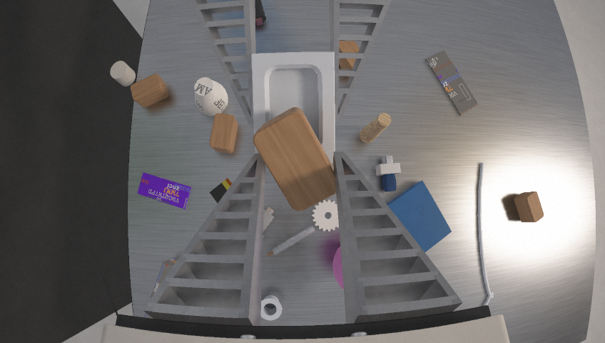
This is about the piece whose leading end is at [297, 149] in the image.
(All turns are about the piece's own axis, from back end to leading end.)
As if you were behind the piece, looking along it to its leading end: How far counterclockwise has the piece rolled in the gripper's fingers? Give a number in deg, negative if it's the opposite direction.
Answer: 28

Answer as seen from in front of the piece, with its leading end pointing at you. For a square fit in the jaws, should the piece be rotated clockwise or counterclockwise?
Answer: counterclockwise

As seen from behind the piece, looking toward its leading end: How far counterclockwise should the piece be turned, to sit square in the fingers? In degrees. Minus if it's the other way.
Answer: -28

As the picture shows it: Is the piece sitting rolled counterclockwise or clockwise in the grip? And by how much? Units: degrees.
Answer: counterclockwise, 28°
